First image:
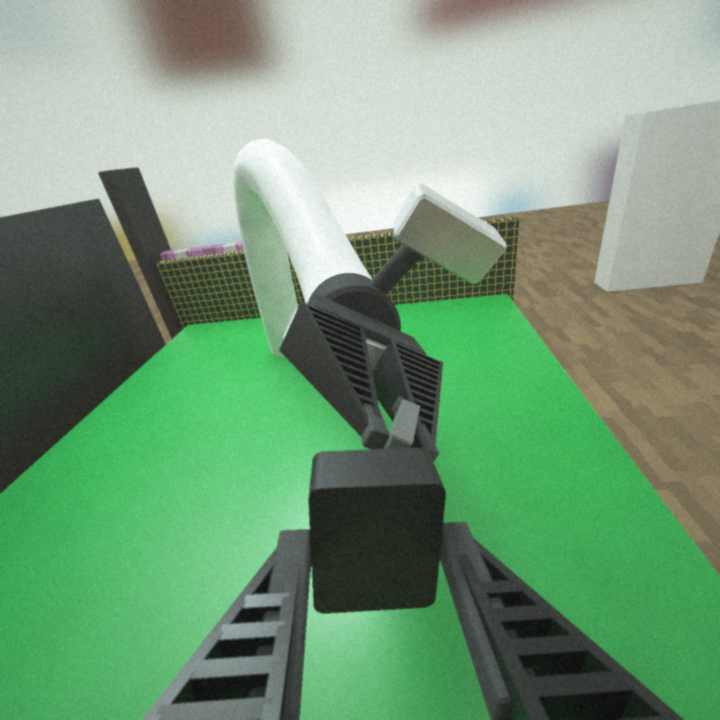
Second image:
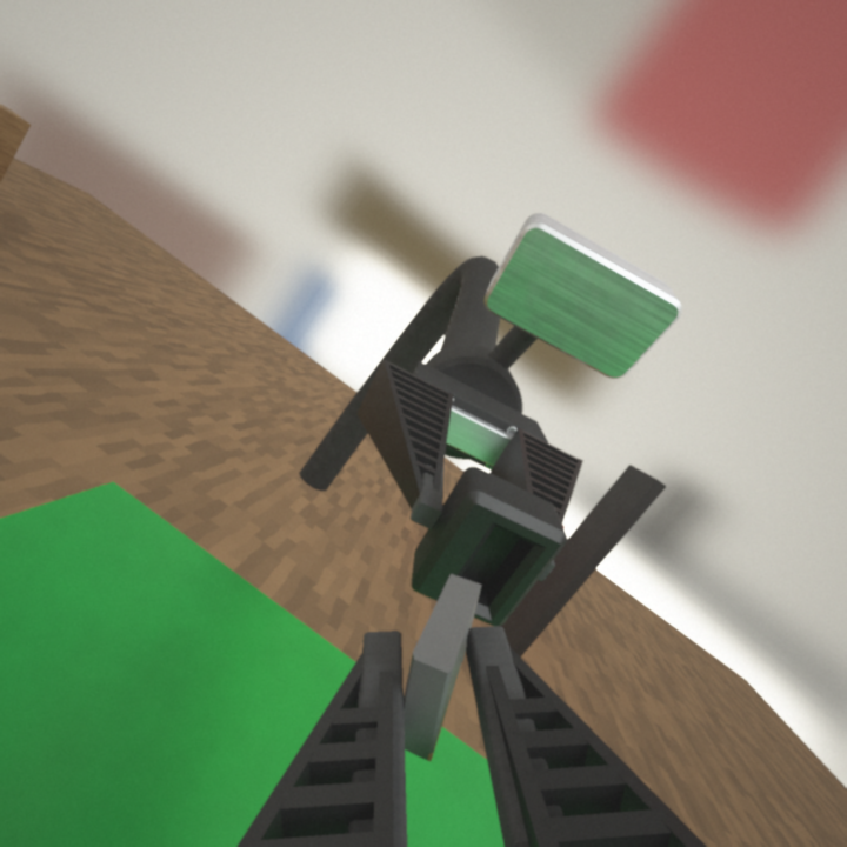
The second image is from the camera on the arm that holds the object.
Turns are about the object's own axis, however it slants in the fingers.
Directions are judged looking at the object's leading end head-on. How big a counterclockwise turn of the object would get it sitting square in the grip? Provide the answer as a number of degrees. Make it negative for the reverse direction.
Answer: -10
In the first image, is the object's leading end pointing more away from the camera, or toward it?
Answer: toward
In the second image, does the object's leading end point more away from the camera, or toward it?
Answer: away
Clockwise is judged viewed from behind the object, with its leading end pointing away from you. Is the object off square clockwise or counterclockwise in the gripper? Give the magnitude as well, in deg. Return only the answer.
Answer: 10° clockwise
